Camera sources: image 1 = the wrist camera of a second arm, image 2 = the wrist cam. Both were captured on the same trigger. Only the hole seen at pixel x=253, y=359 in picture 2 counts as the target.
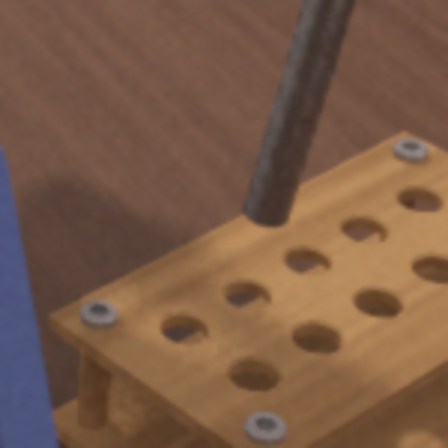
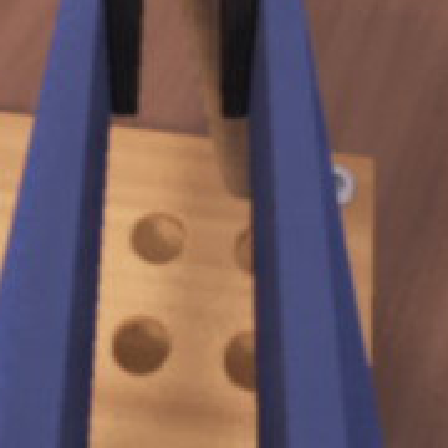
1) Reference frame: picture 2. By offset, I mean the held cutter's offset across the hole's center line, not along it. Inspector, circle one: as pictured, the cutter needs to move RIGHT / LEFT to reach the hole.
Right
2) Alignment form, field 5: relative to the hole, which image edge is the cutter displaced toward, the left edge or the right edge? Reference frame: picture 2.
Left edge
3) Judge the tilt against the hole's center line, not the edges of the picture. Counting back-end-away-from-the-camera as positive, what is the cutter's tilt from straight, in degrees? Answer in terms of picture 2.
3 degrees
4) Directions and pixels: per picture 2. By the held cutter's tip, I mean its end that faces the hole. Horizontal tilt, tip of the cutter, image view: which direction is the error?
Right
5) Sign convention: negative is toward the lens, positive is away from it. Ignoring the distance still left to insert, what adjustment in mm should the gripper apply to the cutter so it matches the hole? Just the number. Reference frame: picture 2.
-10.5
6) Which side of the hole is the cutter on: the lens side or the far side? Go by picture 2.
the far side
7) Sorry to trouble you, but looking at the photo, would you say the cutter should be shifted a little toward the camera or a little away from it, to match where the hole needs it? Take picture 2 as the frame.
toward
